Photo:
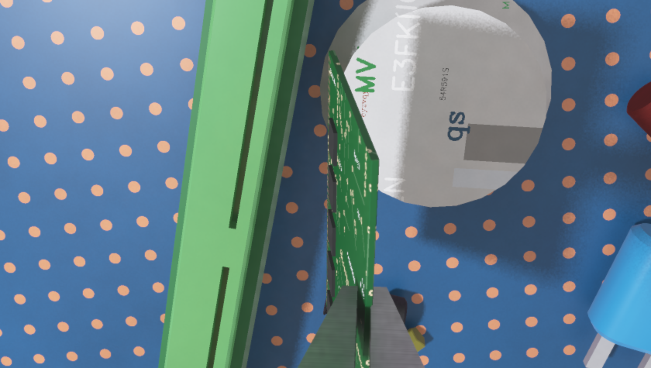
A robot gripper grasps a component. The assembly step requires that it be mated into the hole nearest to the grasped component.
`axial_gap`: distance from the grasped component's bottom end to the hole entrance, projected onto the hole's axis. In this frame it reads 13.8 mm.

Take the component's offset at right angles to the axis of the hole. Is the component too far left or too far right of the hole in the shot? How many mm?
Right, 29 mm
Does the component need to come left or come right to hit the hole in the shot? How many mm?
Left, 29 mm
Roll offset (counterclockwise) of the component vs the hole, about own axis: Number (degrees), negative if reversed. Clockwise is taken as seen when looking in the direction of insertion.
11
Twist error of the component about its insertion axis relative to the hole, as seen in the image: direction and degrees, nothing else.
counterclockwise 11°
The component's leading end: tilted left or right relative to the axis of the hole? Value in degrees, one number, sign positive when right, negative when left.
-11
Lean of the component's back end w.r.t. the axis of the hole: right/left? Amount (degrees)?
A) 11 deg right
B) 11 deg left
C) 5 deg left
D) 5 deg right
A
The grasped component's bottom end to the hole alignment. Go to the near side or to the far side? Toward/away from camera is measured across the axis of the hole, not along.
Near side
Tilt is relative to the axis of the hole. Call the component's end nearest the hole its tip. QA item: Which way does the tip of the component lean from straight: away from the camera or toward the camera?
The tip leans 3° toward the camera.
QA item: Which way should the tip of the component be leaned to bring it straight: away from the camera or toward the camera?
The tip should be leaned 3° away from the camera.
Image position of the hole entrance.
(252, 105)
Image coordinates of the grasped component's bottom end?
(329, 188)
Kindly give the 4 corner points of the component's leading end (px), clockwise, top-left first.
(328, 57), (334, 57), (331, 297), (326, 298)
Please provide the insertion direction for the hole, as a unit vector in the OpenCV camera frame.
[0.06, -0.38, 0.92]
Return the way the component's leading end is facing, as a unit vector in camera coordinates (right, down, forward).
[-0.12, -0.47, 0.87]
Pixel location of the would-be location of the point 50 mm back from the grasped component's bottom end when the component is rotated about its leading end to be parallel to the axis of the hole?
(319, 270)
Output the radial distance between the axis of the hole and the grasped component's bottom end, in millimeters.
32 mm
